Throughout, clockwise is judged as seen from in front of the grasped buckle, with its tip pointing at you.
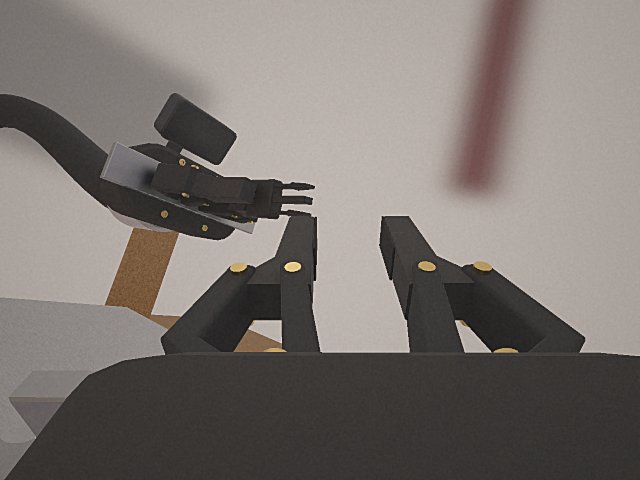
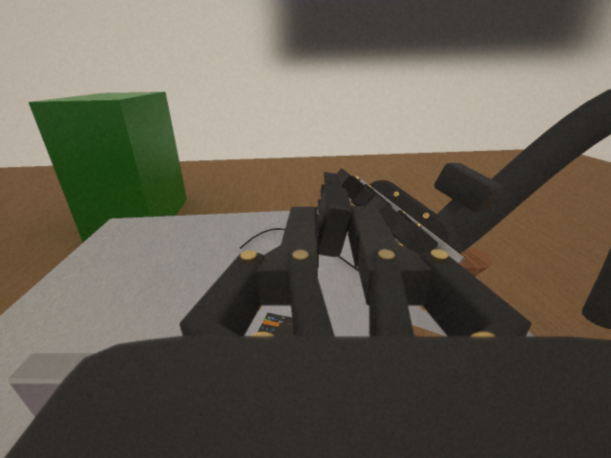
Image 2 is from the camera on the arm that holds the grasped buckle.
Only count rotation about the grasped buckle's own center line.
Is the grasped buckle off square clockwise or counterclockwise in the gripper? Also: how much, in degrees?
counterclockwise, 12 degrees
